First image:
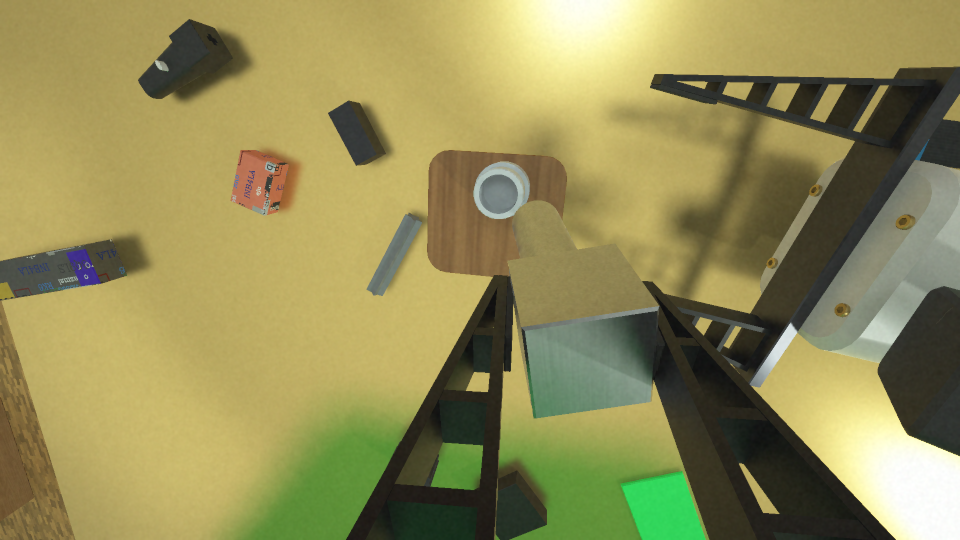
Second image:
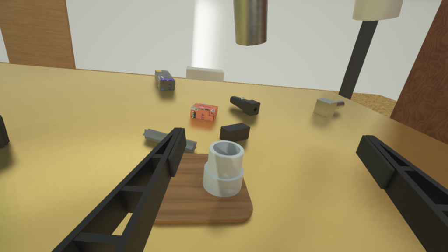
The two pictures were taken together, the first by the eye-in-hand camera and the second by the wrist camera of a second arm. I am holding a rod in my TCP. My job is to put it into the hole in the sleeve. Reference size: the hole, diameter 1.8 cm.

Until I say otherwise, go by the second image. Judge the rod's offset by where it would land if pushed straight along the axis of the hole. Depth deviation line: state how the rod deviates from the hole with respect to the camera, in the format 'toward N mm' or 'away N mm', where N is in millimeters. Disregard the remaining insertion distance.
toward 17.9 mm

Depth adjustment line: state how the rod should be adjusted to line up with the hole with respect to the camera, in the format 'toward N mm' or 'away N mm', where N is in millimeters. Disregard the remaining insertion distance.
away 17.9 mm

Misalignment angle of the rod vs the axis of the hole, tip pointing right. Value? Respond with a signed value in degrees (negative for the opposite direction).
10

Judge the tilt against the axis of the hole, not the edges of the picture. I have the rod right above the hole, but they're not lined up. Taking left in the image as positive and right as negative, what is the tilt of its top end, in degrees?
10°

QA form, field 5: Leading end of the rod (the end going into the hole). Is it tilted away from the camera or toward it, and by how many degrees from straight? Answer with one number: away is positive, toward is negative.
14°

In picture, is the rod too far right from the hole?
Yes

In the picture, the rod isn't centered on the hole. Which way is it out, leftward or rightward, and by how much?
Rightward, 4.6 mm

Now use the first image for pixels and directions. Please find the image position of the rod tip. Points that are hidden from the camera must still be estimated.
[535, 222]

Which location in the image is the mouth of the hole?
[498, 194]

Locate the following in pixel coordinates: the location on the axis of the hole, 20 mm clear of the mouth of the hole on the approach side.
[493, 199]

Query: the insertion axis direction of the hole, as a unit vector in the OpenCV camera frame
[0.15, -0.29, 0.95]

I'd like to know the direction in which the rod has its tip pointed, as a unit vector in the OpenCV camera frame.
[-0.04, -0.51, 0.86]

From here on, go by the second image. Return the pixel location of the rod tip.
[251, 40]

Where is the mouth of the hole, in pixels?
[226, 148]

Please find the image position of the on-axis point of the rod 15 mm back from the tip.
[250, 4]

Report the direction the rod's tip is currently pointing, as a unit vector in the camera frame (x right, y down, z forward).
[0.10, 0.80, 0.59]

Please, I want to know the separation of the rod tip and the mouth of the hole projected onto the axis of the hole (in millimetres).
67.3 mm

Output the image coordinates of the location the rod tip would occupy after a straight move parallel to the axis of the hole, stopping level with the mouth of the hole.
[232, 164]

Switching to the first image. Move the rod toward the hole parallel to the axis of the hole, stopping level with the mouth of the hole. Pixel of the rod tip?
[538, 196]

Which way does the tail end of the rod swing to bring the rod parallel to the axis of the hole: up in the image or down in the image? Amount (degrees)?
Up, 14 degrees

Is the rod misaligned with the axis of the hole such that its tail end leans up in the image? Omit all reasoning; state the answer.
No
